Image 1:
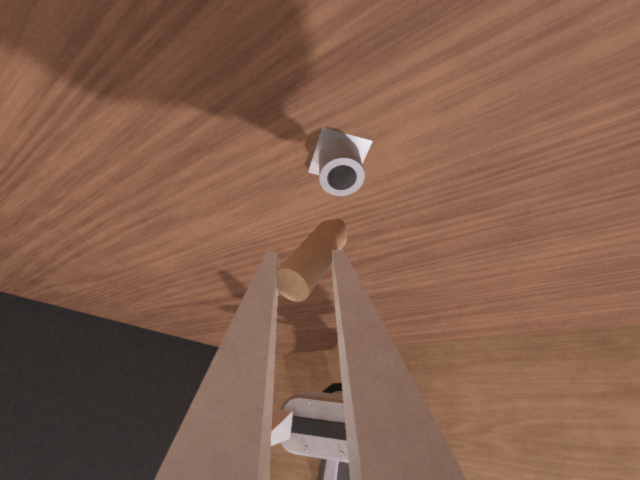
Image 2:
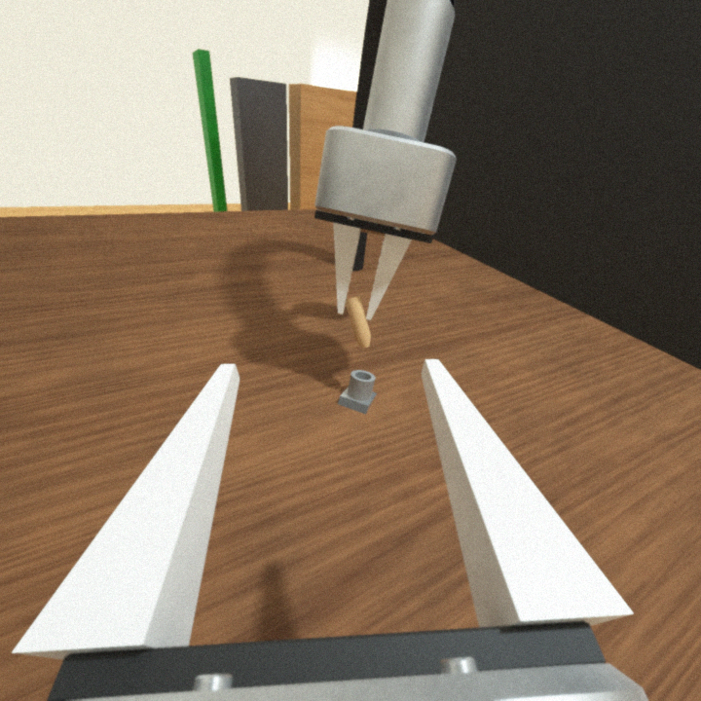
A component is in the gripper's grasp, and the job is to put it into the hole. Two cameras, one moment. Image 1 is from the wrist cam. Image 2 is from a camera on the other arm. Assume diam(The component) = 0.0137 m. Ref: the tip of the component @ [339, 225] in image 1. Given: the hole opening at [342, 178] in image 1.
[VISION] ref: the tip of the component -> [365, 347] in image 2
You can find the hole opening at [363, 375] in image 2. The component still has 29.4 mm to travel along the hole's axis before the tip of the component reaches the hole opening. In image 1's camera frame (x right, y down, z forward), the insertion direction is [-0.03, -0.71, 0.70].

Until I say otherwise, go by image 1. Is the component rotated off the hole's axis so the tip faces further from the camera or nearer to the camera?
further
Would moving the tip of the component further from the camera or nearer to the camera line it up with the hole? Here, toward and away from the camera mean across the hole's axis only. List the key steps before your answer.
Image 1: tip at [339, 225], hole at [342, 178]
Image 2: tip at [365, 347], hole at [363, 375]
Let g be the gap along the axis, d the offset away from image 1's camera, and s the offset to the right in image 1
s ≈ -4.1 mm
In image 1 it looks 20.2 mm out along the axis: 0.57 g + 0.82 d + 0.02 s = 20.2
In image 2 it looks 24.4 mm out along the axis: 0.9 g - 0.42 d + 0.09 s = 24.4
Solving: g = 29.5 mm, d = 4.2 mm
=> nearer
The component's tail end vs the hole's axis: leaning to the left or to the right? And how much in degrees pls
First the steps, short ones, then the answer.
Tip at [339, 225]
30 mm back along its center line: [308, 263]
If it were straight, that would be at [344, 280]
The difference has a component of 33.3 px to the left
At about 2.7 px/mm, that's 33.3 / 2.7 = 12.3 mm
Its tail end leans asin(12.3 / 30) = 24° that way, so its tip points to the right
=> left, 24°
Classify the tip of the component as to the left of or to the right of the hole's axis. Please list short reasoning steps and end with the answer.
Tip at [339, 225], hole at [342, 178]
Gap along the axis ≈ 29.4 mm
Pushed straight in, it lands at [334, 186]
Its miss has a component of 8.1 px to the left
Scale that way ≈ 1.99 px/mm
Offset = 8.1 / 1.99 = 4.1 mm
=> left
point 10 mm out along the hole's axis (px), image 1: [343, 190]
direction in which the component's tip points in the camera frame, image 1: [0.42, -0.49, 0.76]
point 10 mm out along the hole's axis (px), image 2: [365, 365]
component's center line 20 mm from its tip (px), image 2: [359, 324]
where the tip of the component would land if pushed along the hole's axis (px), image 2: [359, 377]
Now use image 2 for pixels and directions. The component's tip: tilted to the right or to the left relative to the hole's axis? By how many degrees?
right, 27°
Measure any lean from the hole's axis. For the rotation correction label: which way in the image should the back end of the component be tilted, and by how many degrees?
Right, 27°
